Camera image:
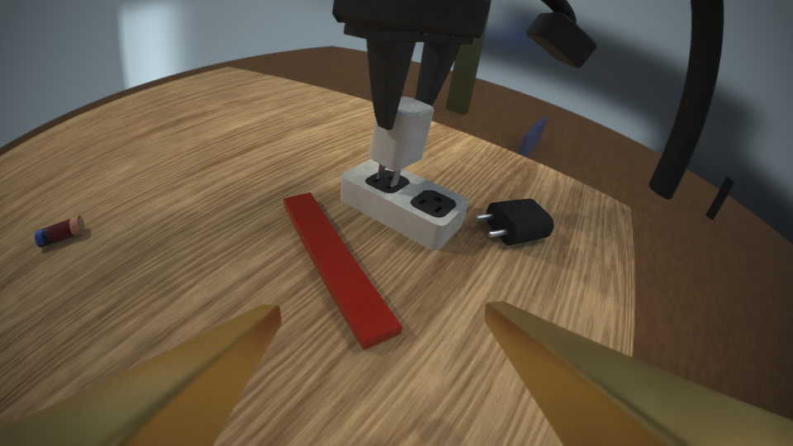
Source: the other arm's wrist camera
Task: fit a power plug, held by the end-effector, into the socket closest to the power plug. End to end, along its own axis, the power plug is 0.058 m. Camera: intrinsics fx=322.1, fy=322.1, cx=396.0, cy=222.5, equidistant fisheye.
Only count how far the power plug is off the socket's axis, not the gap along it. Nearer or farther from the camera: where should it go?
farther
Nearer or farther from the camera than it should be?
nearer
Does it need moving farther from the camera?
Yes.
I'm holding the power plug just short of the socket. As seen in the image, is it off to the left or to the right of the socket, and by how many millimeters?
To the right, 2.5 mm
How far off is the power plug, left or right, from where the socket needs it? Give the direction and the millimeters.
2.5 mm right
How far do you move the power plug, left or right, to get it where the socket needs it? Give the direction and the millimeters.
2.5 mm left
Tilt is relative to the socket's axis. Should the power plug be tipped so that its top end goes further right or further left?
left
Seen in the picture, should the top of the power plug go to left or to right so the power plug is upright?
left
